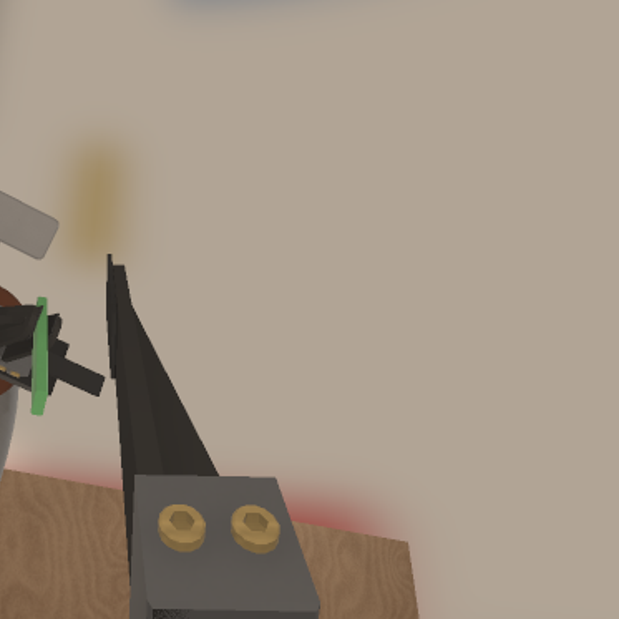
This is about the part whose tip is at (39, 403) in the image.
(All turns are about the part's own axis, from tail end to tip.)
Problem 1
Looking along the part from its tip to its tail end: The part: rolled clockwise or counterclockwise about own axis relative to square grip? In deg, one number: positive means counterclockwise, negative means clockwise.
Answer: 18
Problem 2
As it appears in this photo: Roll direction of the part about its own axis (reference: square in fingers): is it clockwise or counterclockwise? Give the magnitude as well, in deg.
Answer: counterclockwise, 18°
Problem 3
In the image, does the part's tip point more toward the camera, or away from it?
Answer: toward
